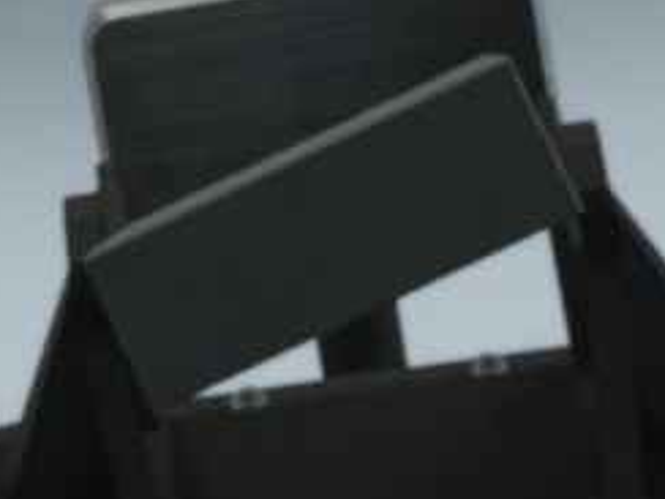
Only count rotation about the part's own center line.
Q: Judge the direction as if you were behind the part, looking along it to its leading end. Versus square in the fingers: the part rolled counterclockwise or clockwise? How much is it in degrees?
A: 17° clockwise
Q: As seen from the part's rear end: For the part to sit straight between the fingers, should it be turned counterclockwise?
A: yes
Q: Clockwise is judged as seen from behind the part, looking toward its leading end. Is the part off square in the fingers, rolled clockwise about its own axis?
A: yes
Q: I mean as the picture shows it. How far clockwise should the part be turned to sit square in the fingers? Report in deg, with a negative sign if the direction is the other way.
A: 17
